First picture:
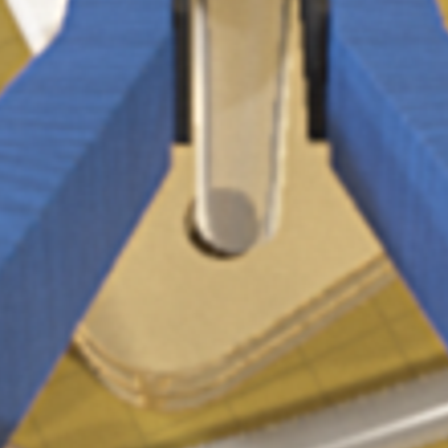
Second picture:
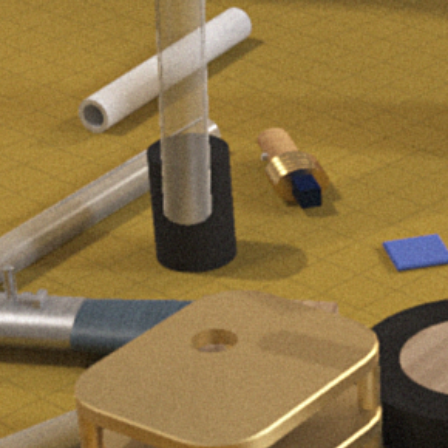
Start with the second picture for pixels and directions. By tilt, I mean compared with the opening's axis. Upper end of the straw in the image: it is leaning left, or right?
right
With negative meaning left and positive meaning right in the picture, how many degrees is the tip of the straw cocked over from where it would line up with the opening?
-2°
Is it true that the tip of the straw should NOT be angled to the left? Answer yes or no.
yes
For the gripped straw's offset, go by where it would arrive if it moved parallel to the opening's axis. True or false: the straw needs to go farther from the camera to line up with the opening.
False
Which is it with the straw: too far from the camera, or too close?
Too far from the camera, 5.8 mm.
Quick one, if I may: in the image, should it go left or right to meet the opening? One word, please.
right
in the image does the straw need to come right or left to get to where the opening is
right
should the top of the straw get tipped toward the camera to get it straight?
no
